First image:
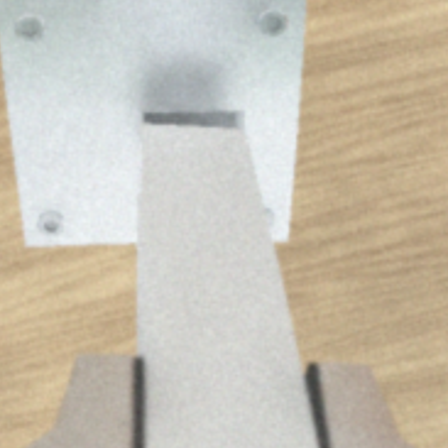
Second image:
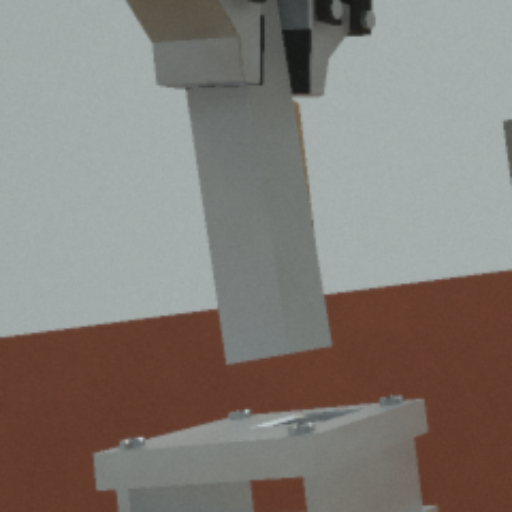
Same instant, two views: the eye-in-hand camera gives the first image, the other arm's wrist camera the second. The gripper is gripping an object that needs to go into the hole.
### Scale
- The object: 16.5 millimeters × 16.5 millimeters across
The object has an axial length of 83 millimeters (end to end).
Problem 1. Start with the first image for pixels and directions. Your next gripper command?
Swing the object's rear end 3 degrees away from the camera, pivoting on its tip. Turn it 4 degrees counterclockwise, as seen from its rear end. Shift the object 1 mm right and 5 mm away from the camera. Then push it straight in.
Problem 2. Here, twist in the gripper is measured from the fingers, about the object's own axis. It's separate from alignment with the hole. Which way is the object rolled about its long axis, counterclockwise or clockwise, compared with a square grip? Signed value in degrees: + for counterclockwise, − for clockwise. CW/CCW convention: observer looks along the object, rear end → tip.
0
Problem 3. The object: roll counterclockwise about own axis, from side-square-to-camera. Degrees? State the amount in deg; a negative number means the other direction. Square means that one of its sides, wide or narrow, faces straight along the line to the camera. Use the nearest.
-10
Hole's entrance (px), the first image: (191, 156)
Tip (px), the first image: (189, 171)
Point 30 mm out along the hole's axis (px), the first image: (200, 250)
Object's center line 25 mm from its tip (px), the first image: (198, 251)
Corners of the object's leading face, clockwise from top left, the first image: (141, 123), (245, 129), (234, 217), (136, 212)
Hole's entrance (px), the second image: (309, 417)
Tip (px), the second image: (280, 355)
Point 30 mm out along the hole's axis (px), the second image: (293, 279)
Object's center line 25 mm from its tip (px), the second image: (262, 242)
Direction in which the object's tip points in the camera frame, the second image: [0.17, 0.98, -0.13]
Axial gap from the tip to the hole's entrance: 14 mm
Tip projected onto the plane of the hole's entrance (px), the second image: (287, 420)
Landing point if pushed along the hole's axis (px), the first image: (185, 132)
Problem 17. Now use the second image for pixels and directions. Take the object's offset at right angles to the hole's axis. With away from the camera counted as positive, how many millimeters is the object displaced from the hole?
2 mm
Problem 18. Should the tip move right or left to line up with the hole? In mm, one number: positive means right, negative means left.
5
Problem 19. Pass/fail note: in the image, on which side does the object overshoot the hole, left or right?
Left
